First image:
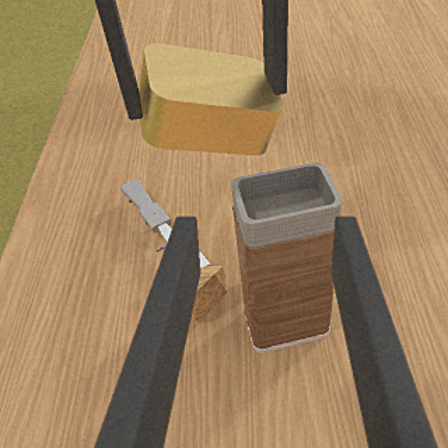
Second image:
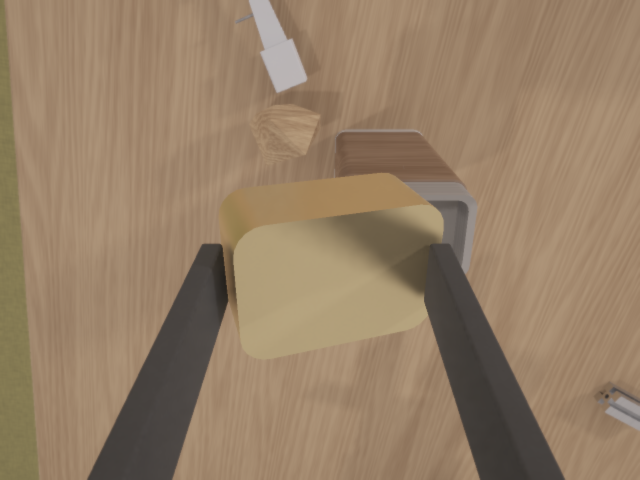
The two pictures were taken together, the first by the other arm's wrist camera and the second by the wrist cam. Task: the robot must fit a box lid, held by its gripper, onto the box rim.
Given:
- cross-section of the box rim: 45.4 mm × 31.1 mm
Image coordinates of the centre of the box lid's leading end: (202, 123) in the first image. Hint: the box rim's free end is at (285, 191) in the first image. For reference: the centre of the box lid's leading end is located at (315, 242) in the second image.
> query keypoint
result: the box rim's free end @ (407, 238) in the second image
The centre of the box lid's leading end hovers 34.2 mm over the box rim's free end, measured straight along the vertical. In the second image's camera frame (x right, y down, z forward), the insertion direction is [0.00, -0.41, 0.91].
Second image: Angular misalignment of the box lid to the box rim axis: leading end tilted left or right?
Left
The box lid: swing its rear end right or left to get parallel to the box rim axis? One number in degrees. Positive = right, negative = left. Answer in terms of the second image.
-17
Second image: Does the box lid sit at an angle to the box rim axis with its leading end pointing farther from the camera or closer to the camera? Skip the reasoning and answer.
Closer
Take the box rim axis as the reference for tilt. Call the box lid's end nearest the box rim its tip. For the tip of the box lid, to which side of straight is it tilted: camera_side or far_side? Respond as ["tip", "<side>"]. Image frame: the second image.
["tip", "camera_side"]
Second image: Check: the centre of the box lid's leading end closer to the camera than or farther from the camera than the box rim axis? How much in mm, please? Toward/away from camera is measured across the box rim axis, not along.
19.4 mm closer
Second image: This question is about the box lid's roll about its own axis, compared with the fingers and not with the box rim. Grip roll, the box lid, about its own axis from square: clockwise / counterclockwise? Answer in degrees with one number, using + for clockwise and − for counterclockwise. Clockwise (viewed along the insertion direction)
1
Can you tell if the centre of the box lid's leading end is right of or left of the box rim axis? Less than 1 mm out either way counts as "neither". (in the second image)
Left
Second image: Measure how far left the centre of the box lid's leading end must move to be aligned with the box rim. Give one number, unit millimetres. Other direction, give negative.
-27.8
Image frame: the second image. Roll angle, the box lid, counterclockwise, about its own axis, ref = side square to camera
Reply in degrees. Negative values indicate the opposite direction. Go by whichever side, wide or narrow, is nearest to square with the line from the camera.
-30
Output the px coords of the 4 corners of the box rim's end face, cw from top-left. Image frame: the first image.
(229, 178), (322, 160), (345, 204), (243, 225)
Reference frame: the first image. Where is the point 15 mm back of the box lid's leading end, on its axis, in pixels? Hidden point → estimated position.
(210, 92)
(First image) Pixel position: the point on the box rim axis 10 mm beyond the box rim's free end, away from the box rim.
(285, 174)
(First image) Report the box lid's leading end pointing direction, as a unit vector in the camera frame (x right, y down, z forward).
[-0.30, 0.65, 0.70]
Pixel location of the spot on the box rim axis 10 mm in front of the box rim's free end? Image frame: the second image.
(412, 250)
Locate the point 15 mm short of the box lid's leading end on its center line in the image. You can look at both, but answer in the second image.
(333, 269)
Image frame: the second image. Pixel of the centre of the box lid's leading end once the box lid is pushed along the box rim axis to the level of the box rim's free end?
(317, 201)
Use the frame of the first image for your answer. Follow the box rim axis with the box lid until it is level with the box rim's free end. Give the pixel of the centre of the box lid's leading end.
(212, 185)
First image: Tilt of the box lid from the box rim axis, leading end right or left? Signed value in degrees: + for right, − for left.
-19
